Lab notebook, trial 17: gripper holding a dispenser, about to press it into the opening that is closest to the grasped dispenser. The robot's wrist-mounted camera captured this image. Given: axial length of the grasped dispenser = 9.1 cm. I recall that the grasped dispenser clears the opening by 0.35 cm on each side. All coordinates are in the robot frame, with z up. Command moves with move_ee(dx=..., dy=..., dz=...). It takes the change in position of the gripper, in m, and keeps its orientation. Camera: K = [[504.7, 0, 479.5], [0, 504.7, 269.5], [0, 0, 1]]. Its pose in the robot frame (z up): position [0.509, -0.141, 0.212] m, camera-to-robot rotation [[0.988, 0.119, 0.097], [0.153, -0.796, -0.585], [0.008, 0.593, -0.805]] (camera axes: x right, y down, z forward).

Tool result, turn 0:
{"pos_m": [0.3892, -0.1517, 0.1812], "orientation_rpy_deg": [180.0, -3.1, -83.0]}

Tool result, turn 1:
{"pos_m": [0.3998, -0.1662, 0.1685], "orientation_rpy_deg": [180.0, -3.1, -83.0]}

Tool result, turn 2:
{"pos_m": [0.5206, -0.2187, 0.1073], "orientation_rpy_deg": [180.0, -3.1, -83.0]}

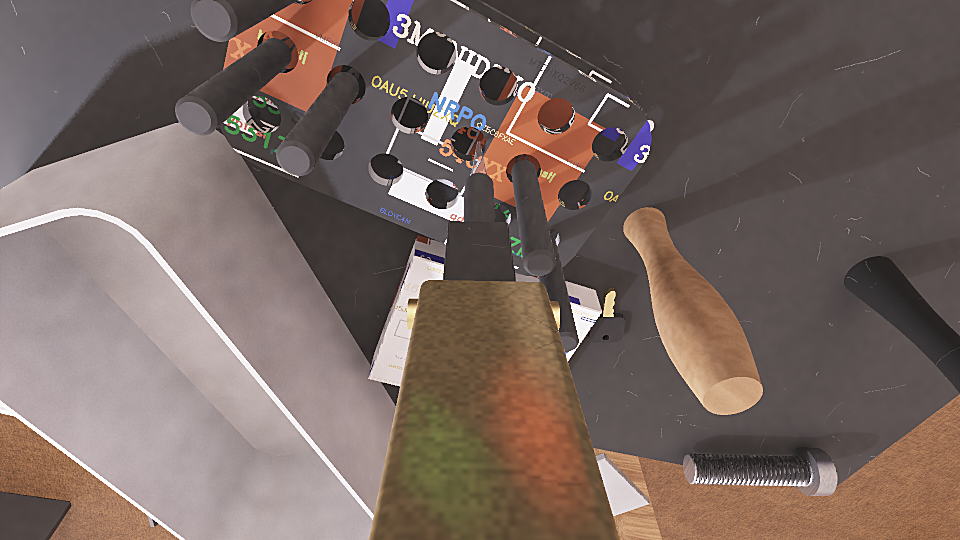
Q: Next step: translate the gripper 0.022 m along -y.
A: move_ee(dx=0.0000, dy=-0.0220, dz=0.0000)

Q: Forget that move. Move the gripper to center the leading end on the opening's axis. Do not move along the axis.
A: move_ee(dx=-0.0037, dy=-0.0011, dz=0.0000)

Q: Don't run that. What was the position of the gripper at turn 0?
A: [0.3892, -0.1517, 0.1812]

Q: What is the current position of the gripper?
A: [0.5206, -0.2187, 0.1073]
